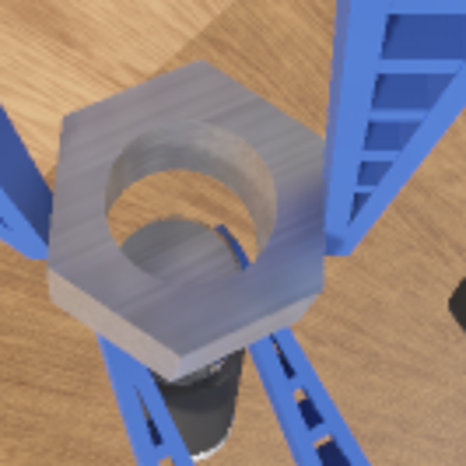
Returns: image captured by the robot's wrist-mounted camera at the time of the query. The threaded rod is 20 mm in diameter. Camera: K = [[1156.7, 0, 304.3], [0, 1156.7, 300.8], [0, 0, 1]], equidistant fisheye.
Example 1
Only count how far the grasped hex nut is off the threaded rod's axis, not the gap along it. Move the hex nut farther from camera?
No
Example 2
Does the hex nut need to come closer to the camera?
Yes.
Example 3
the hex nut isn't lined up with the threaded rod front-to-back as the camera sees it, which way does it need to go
forward, toward the camera
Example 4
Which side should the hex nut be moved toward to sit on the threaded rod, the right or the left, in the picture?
left
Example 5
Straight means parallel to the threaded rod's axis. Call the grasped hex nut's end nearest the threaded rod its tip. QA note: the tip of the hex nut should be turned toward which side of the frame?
Right
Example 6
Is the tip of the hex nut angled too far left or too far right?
Too far left
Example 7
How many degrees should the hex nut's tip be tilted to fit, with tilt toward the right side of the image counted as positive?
6°
